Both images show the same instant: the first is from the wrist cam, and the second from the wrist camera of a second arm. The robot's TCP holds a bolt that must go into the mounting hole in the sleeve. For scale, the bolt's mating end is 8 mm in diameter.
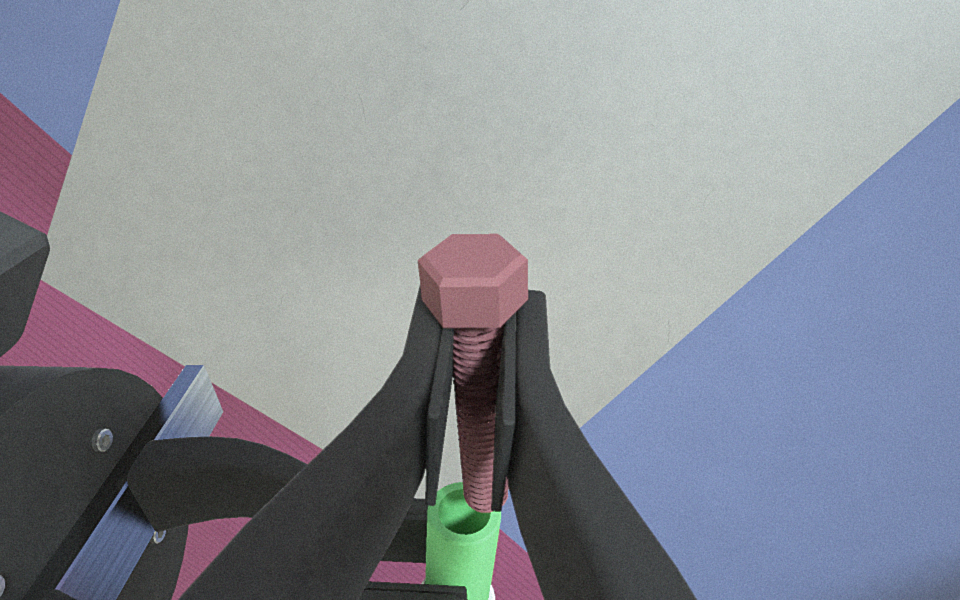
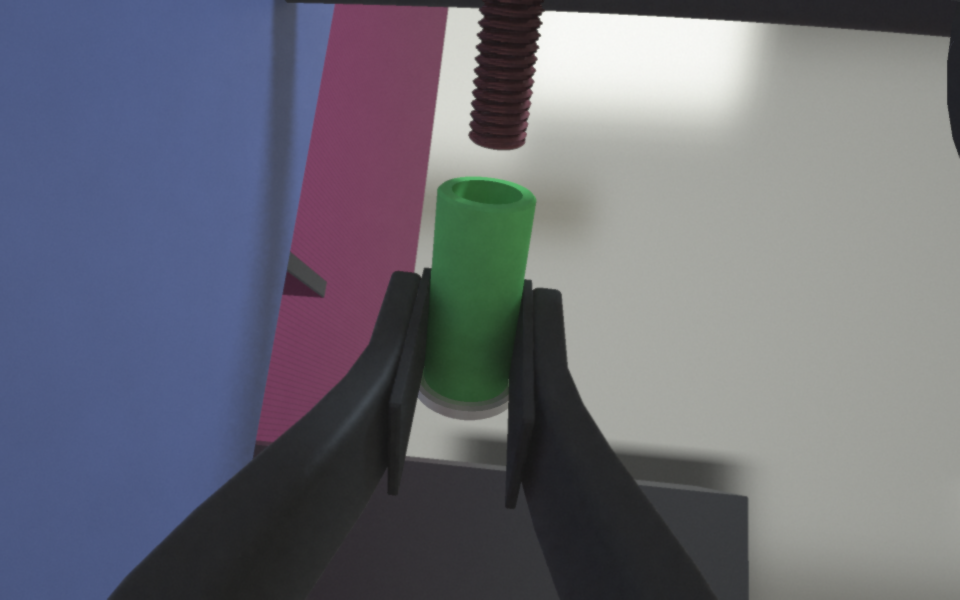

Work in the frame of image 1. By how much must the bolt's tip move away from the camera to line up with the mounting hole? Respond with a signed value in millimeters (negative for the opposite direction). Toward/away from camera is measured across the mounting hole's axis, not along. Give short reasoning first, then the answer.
Image 1: tip at [486, 494], mounting hole at [464, 511]
Image 2: tip at [496, 140], mounting hole at [487, 191]
Let g be the gap along the axis, d the offset away from image 1's camera, and s the offset to the right in image 1
s ≈ 3.5 mm
In image 1 it looks 3.0 mm out along the axis: 0.57 g + 0.82 d - 0.02 s = 3.0
In image 2 it looks 6.9 mm out along the axis: 0.95 g + 0.32 s = 6.9
Solving: g = 6.1 mm, d = -0.5 mm
So: 0.5
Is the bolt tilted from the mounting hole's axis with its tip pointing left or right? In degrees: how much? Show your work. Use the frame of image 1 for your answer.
Tip at [486, 494]
30 mm back along its center line: [478, 365]
If it were straight, that would be at [501, 367]
The difference has a component of 23.5 px left
At about 6.82 px/mm, that's 23.5 / 6.82 = 3.4 mm
Its tail end leans asin(3.4 / 30) = 7° that way, so its tip points right
So: 7° right
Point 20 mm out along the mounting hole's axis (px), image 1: [471, 436]
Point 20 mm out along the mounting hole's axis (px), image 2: [505, 30]
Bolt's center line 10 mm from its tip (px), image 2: [505, 63]
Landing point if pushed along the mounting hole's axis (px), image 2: [491, 183]
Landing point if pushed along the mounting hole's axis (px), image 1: [483, 515]
